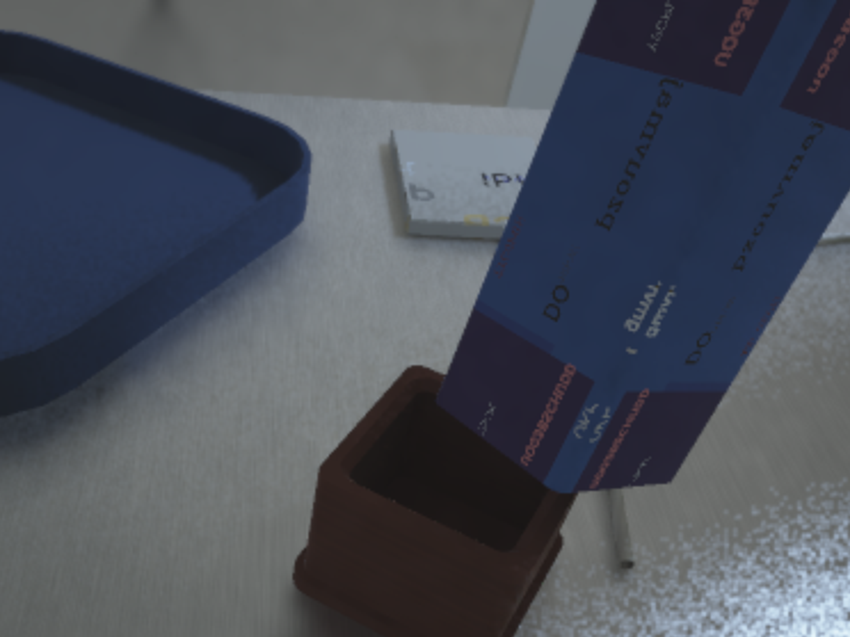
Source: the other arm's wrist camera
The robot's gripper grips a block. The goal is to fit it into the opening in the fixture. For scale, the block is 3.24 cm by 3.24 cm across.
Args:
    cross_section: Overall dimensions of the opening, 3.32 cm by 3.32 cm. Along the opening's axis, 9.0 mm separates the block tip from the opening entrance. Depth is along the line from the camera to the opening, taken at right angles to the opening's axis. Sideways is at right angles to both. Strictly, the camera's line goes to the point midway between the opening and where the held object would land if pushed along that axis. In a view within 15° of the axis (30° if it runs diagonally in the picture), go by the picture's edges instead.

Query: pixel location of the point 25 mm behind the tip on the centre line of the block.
(619, 305)
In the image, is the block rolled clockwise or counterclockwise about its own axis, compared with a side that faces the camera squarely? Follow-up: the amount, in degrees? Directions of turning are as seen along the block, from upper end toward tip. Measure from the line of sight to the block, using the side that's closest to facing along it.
34° clockwise
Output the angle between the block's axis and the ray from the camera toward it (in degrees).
71
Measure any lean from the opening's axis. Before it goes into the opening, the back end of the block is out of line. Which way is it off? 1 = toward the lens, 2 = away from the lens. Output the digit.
2
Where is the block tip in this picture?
(551, 440)
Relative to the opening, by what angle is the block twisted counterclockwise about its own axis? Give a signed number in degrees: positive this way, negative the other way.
-30
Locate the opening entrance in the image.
(463, 457)
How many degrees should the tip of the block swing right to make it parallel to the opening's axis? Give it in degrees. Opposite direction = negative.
4
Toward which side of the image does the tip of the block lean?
Left
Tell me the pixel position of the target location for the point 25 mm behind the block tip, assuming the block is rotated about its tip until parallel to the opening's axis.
(604, 320)
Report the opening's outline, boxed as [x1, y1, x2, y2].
[346, 380, 575, 548]
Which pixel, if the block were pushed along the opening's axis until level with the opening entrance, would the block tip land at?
(536, 476)
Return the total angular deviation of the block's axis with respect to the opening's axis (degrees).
19
